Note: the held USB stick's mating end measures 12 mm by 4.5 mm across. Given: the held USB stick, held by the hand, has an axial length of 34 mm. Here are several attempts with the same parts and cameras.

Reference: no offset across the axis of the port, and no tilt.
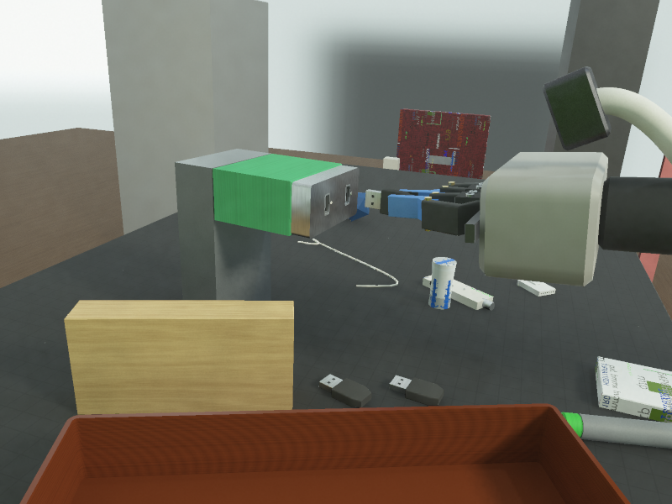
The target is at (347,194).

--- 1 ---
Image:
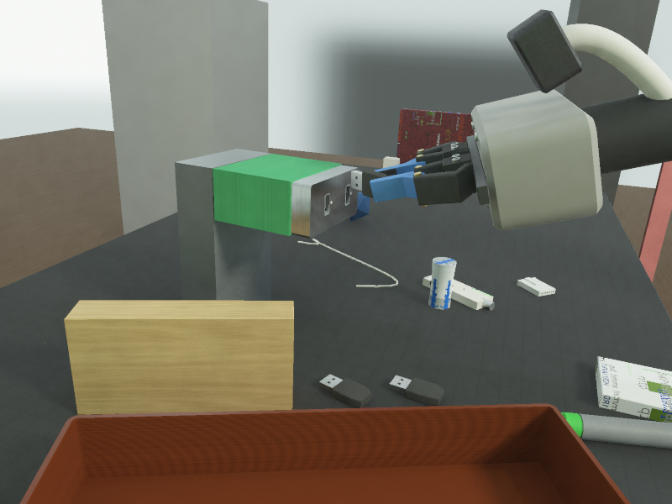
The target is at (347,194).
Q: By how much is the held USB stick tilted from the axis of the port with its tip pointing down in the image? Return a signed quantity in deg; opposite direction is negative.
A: -5
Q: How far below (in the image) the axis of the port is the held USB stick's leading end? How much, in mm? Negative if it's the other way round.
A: -12
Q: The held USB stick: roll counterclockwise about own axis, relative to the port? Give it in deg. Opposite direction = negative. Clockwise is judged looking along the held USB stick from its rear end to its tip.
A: 6
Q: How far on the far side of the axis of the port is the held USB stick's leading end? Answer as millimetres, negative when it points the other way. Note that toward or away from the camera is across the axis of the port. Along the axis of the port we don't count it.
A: -3

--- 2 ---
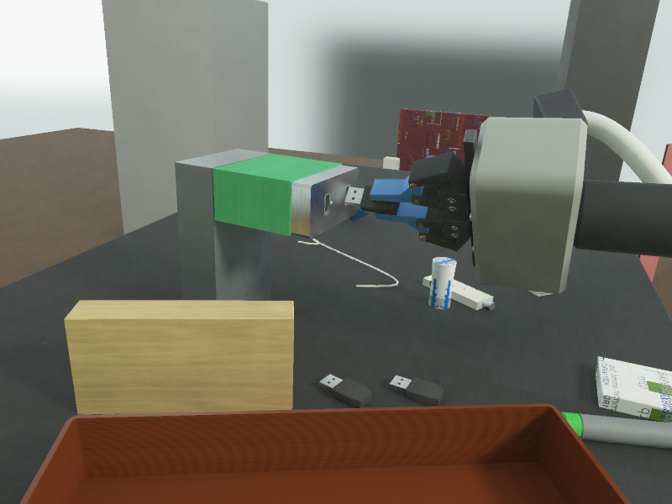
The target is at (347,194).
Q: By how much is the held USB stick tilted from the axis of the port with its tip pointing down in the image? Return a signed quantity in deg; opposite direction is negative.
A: 1
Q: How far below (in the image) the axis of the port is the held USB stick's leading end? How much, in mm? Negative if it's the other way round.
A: 0
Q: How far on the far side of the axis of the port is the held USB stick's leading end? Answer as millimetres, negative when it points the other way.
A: -2
